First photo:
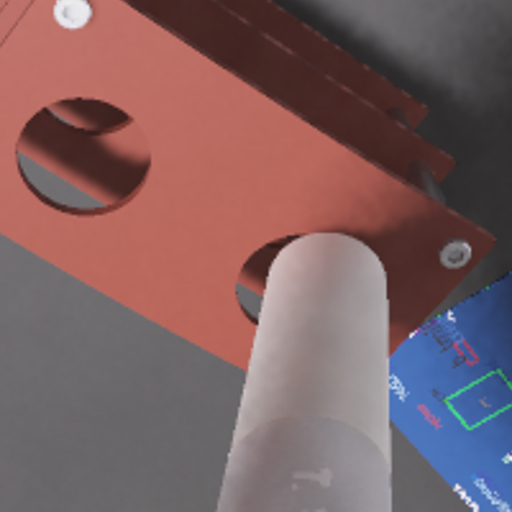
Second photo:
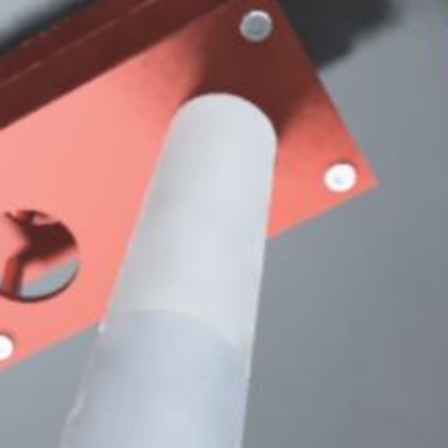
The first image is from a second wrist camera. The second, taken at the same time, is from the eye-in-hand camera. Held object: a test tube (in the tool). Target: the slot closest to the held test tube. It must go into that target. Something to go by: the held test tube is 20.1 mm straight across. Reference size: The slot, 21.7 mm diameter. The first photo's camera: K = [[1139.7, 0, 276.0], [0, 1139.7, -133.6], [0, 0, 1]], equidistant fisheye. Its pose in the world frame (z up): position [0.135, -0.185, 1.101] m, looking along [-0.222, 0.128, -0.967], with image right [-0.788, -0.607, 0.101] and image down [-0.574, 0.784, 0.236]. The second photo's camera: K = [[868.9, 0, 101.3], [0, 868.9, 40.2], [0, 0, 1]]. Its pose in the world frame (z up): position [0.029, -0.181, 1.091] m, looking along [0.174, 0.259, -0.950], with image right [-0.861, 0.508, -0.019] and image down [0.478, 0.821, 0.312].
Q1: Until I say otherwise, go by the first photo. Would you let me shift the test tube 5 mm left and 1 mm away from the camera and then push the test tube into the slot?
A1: Not yet. Tilt the test tube's tail end 8° right and 11° away from the camera, pivoting on its tip. Then make that move, and push it straight in.

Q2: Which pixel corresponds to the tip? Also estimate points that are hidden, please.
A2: (327, 283)

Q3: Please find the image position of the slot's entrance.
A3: (299, 286)

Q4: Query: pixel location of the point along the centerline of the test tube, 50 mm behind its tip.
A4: (311, 442)

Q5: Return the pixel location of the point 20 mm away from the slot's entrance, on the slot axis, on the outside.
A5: (314, 357)

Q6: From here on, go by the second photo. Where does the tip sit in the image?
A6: (222, 139)

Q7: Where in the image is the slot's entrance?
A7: (220, 157)

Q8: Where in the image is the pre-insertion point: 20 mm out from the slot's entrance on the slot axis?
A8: (233, 209)

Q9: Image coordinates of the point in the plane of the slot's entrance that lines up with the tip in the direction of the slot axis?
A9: (220, 134)

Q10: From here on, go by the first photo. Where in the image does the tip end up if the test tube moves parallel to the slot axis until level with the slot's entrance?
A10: (325, 276)
